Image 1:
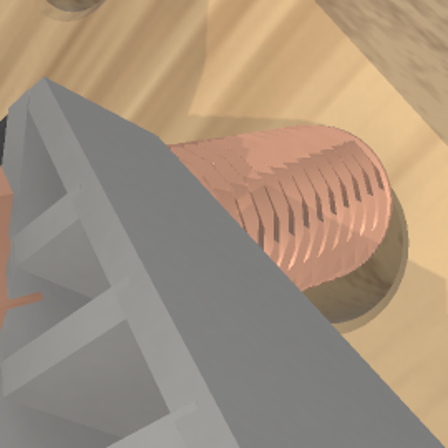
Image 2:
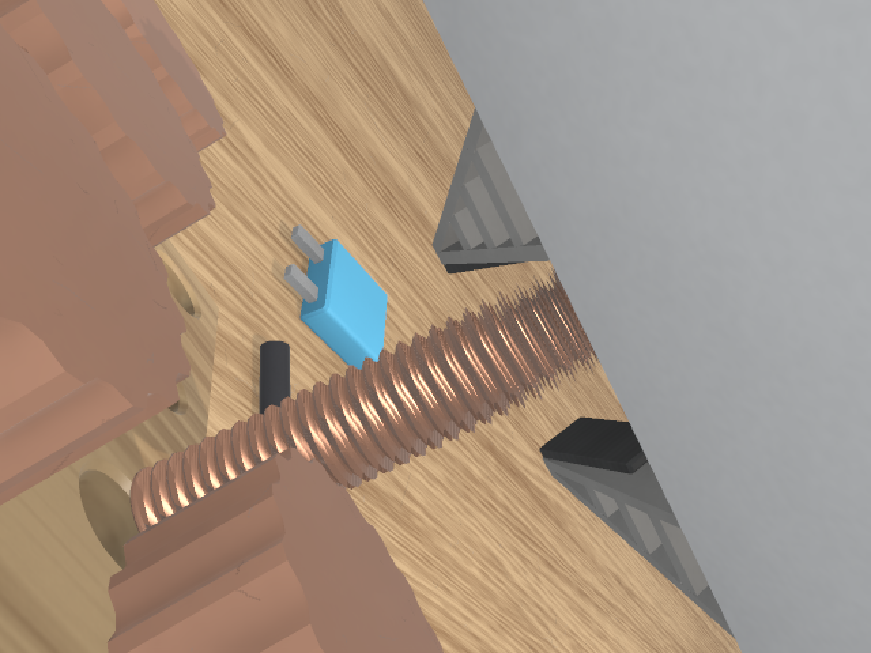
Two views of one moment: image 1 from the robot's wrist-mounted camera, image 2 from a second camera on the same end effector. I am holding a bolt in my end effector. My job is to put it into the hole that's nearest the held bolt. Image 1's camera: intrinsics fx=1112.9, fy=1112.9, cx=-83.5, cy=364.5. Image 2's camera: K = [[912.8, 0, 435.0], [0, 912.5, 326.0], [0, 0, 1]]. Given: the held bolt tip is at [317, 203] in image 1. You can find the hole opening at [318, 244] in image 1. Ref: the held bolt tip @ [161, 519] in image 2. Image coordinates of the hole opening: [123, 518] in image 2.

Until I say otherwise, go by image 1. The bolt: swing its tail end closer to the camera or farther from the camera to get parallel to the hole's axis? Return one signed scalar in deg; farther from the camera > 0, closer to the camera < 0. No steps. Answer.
5
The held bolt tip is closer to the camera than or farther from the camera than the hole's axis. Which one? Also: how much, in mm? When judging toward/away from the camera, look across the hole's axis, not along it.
Closer, 2.0 mm
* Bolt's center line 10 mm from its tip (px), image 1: [267, 215]
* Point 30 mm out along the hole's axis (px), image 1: [128, 270]
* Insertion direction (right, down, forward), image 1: [0.77, -0.14, 0.62]
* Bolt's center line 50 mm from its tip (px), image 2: [475, 367]
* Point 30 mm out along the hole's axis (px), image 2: [309, 410]
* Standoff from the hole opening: 3.0 mm
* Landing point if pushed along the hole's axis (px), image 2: [143, 530]
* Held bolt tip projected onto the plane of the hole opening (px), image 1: [333, 201]
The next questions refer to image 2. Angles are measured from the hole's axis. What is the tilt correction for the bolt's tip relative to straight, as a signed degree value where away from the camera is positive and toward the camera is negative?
-5°
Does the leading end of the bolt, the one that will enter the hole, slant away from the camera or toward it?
away
